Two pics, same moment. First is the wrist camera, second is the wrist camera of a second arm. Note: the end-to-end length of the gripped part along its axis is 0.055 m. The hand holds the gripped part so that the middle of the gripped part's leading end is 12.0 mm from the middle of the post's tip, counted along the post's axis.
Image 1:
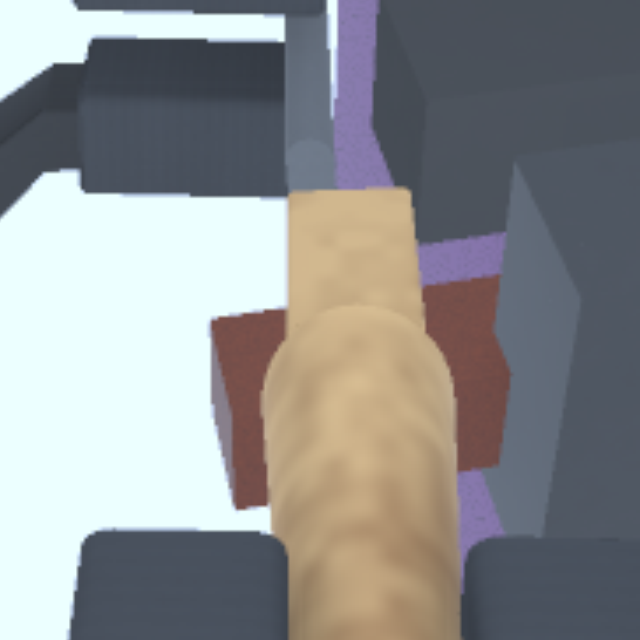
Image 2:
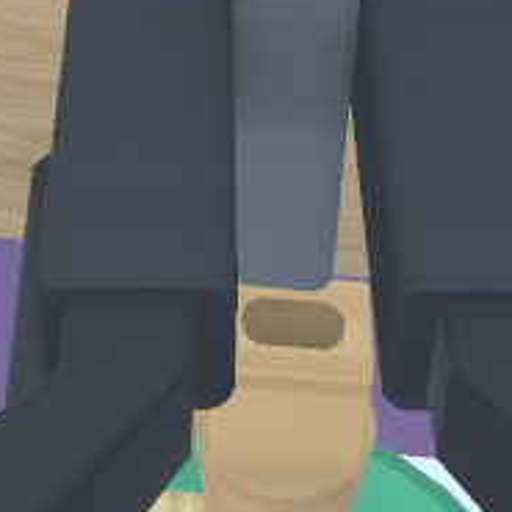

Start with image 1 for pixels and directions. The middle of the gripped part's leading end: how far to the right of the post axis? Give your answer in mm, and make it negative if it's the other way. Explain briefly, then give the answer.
Leading end at (350,263), post at (311,185)
Gap along the axis ≈ 12.0 mm
Pushed straight on, it lands at (345,167)
Its miss has a component of 34.0 px to the right
Scale that way ≈ 13.06 px/mm
Offset = 34.0 / 13.06 = 2.6 mm
Answer: 2.6

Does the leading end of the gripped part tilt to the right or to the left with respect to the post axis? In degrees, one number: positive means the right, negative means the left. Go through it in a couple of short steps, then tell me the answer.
Leading end at (350,263)
30 mm back along its center line: (369,608)
If it were straight, that would be at (371,603)
The difference has a component of 1.8 px to the left
At about 18.42 px/mm, that's 1.8 / 18.42 = 0.1 mm
Its tail end leans asin(0.1 / 30) = 0° that way
Answer: 0

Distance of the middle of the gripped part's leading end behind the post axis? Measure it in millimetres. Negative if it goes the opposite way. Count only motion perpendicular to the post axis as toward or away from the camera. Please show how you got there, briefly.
Image 1: leading end at (350,263), post at (311,185)
Image 2: leading end at (293,323), post at (279,264)
Let g be the gap along the axis, d the offset away from image 1's camera, and s the offset to the right in image 1
s ≈ 2.6 mm
In image 1 it looks 5.5 mm out along the axis: 0.57 g + 0.82 d - 0.01 s = 5.5
In image 2 it looks 1.4 mm across the axis (right is positive): -1.0 d - 0.03 s = 1.4
Solving: g = 11.8 mm, d = -1.5 mm
Answer: -1.5
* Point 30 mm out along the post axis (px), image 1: (319,467)
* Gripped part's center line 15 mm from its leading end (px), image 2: (284,421)
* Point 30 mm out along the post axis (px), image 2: (266,470)
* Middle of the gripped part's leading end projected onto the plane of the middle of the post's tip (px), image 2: (299,234)
